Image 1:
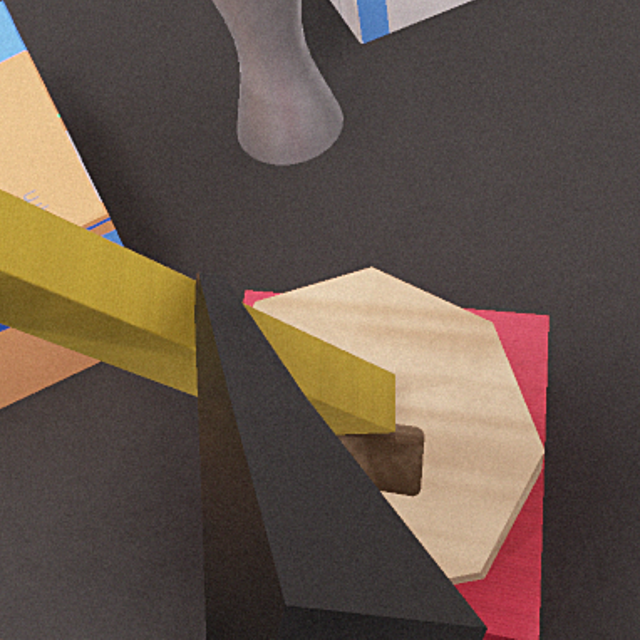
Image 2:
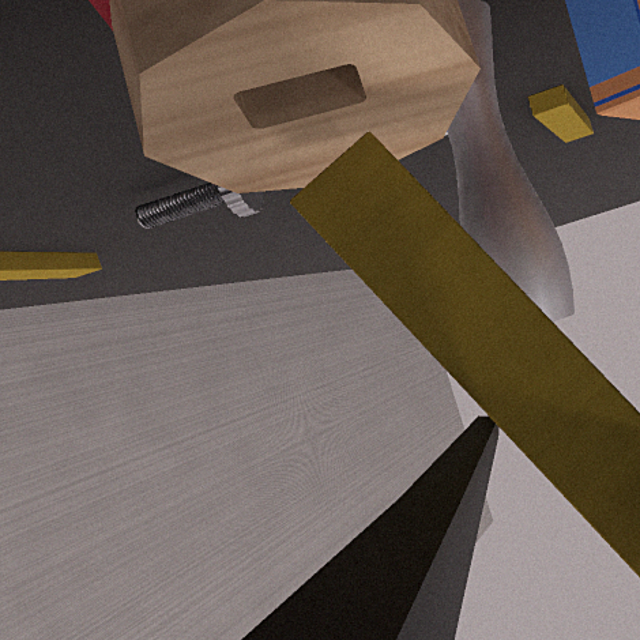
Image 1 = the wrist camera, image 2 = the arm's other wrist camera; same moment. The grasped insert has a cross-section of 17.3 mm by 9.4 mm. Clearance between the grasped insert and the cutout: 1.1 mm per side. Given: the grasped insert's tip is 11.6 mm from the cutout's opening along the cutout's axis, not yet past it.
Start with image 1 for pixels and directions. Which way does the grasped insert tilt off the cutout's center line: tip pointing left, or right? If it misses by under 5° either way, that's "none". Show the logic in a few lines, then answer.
Tip at (348,405)
50 mm back along its center line: (137,318)
If it were straight, that would be at (289,328)
The difference has a component of 159.4 px left
At about 7.67 px/mm, that's 159.4 / 7.67 = 20.8 mm
Its tail end leans asin(20.8 / 50) = 25° that way, so its tip points right
=> Right
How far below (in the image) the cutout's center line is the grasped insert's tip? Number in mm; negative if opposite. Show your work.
Tip at (348,405), cutout at (361,453)
Gap along the axis ≈ 11.6 mm
Pushed straight in, it lands at (357,418)
Its miss has a component of 35.0 px up in the image
Scale that way ≈ 5.94 px/mm
Offset = 35.0 / 5.94 = 5.9 mm
=> -5.9
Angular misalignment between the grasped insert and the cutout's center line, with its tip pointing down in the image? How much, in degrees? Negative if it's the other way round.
6
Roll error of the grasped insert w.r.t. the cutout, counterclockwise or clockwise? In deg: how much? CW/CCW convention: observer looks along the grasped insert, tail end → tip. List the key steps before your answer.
Across its tip, its midline runs from (347,434) to (348,377)
Matched to the cutout, that would run from (345,434) to (350,377)
So it's rolled about 6° counterclockwise
=> 6° counterclockwise
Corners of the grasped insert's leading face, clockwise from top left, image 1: (303,381), (396,373), (397,432), (302,436)
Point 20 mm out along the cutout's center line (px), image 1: (344,434)
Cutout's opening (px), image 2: (302,97)
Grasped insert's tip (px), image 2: (336,175)
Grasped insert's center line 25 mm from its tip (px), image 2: (437,282)
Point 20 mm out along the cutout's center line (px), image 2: (335,209)
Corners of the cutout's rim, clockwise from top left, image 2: (230,93), (354,62), (367,101), (254,130)
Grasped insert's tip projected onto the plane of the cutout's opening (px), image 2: (318,114)
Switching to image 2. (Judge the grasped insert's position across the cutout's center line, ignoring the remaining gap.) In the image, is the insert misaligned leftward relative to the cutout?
No
